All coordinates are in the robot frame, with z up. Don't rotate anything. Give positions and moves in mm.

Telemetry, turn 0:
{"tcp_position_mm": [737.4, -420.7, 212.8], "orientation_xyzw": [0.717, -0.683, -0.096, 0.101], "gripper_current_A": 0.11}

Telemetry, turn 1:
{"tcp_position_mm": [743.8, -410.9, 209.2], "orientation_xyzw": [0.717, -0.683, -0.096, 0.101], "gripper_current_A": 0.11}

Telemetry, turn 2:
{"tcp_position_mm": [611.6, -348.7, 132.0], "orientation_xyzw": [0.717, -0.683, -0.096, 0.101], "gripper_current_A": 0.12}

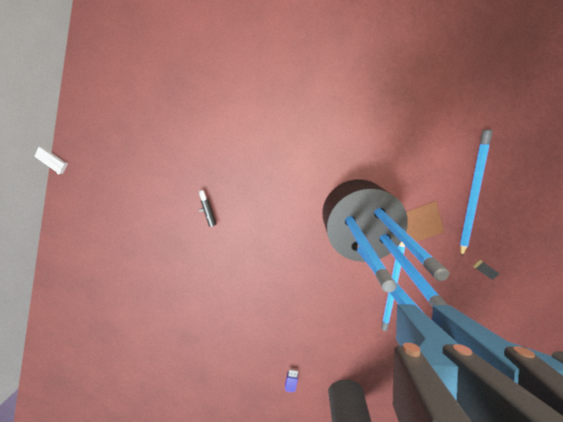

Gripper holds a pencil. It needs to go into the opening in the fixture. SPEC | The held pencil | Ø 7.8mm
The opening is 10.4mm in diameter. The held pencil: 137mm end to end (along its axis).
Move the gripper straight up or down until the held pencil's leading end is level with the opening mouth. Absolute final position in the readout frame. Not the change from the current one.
[611.6, -348.7, 128.6]
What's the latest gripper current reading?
0.12 A
